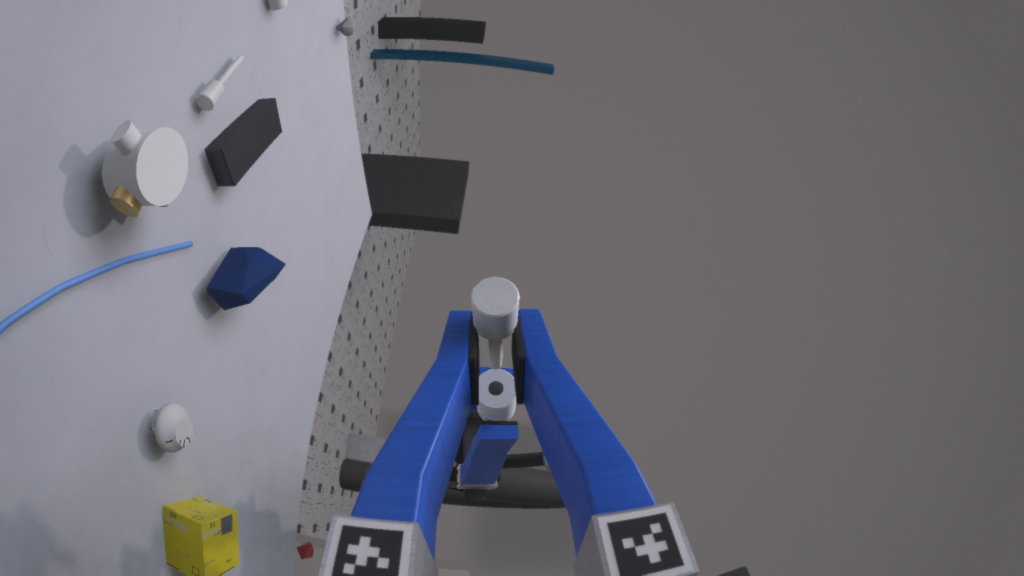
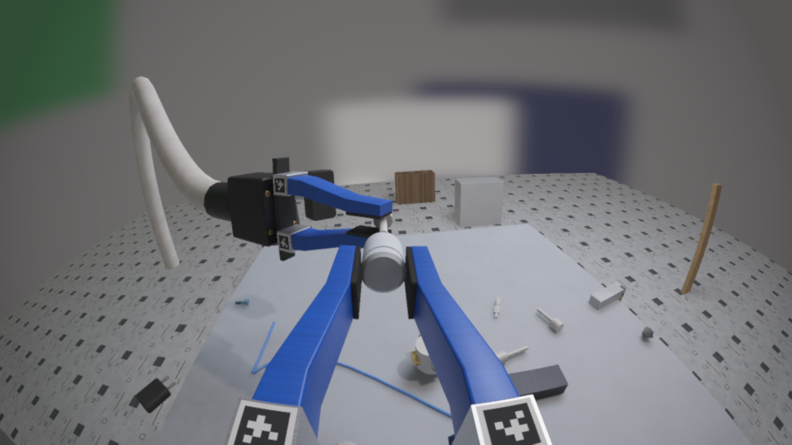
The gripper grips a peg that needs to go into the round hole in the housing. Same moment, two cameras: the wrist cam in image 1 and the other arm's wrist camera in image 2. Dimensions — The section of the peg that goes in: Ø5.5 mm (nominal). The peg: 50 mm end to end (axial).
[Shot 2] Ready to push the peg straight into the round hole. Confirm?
Yes. It's lined up and straight, so guide it straight in.
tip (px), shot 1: (495, 363)
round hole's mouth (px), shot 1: (495, 388)
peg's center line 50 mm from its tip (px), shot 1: (495, 296)
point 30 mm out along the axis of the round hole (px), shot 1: (495, 362)
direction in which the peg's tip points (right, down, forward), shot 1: [-0.03, 0.58, 0.81]
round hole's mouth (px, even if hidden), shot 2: (382, 250)
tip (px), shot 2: (383, 234)
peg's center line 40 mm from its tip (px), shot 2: (382, 218)
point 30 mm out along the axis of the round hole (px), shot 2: (382, 233)
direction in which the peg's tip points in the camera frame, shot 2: [0.05, 0.27, -0.96]
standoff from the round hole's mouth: 27.7 mm
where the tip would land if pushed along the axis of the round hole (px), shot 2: (384, 250)
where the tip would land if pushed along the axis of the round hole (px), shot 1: (495, 387)
